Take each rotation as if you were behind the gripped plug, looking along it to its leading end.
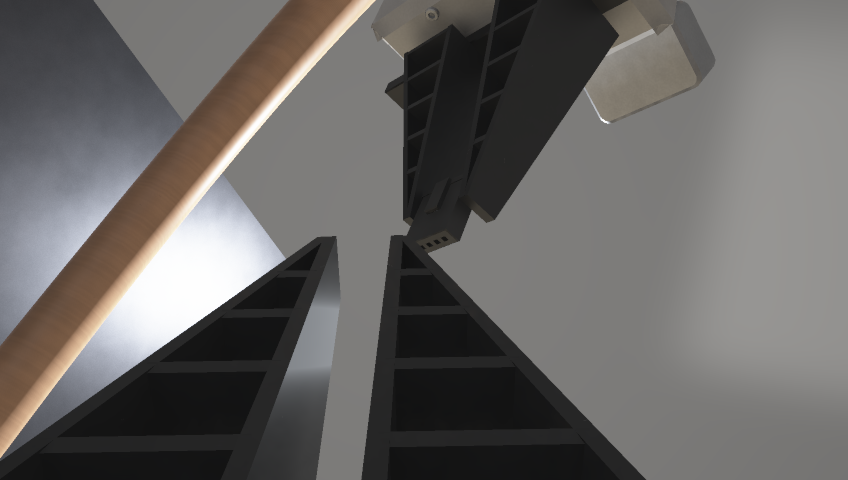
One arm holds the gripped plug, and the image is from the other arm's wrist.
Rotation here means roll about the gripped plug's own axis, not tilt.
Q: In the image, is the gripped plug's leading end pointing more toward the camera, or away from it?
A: toward
